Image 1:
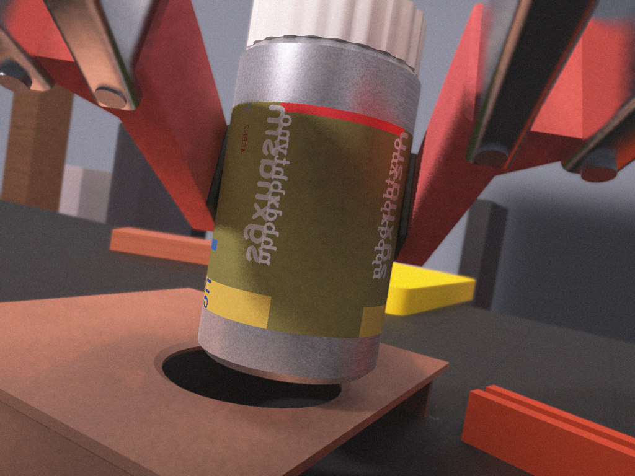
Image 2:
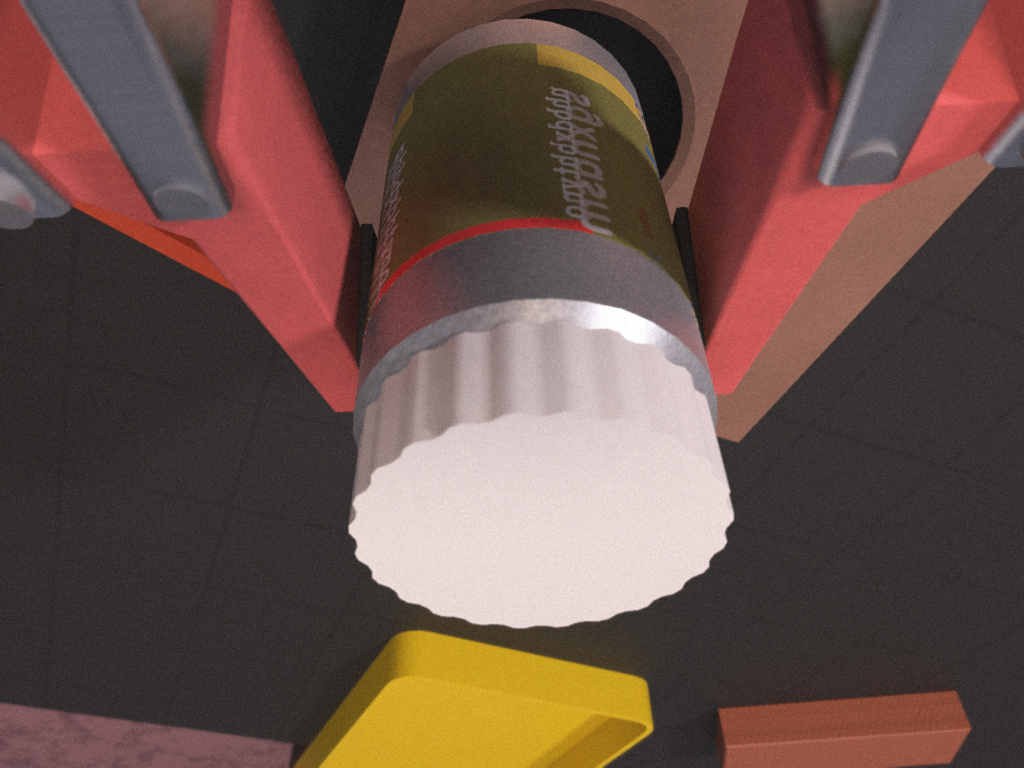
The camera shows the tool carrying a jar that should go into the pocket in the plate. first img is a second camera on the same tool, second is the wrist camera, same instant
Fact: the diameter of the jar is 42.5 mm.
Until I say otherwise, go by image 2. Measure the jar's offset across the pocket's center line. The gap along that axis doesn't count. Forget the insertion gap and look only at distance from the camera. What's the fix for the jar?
Move it away from the camera.
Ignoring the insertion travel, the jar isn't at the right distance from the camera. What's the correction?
Move it farther from the camera.
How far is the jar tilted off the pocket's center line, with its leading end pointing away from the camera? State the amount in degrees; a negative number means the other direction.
-1
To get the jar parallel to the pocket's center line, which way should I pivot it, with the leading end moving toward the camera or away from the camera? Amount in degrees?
away, 1 degree
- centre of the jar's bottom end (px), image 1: (286, 356)
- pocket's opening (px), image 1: (254, 368)
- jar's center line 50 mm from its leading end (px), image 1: (319, 148)
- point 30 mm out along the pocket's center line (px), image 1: (273, 247)
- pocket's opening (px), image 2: (560, 135)
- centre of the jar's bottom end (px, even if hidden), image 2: (518, 137)
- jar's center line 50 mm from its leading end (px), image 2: (529, 336)
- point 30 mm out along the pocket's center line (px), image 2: (572, 233)
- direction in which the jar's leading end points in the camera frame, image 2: [-0.03, -0.73, 0.69]
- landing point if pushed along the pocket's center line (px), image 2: (517, 122)
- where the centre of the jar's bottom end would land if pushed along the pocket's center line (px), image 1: (283, 377)
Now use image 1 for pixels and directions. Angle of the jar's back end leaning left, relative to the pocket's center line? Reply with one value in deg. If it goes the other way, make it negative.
0
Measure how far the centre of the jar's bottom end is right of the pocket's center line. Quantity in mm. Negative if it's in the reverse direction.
7.2
